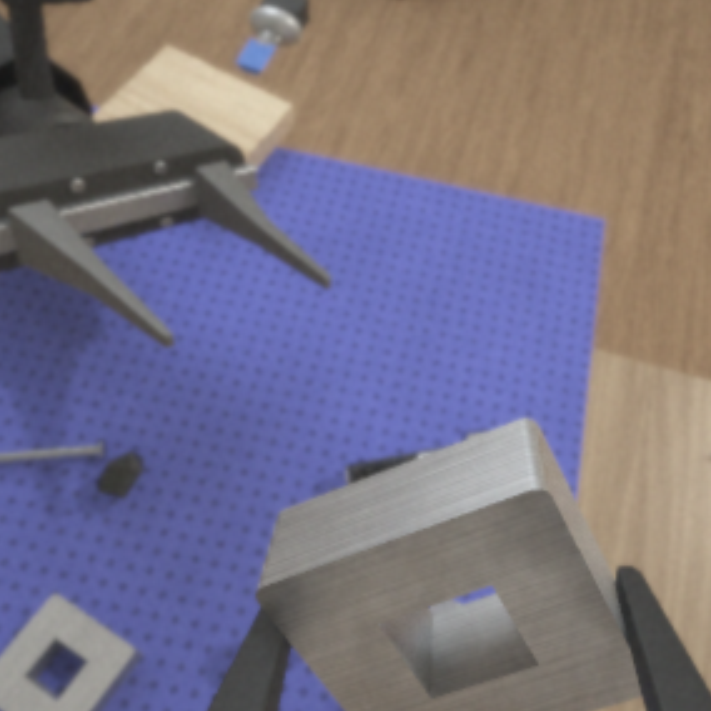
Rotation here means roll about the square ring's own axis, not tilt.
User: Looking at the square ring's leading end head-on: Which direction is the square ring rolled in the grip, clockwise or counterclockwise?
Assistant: Clockwise
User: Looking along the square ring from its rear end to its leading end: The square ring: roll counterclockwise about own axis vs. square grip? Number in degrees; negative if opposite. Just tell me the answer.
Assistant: +24
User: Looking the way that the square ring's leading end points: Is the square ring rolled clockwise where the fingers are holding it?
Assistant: No
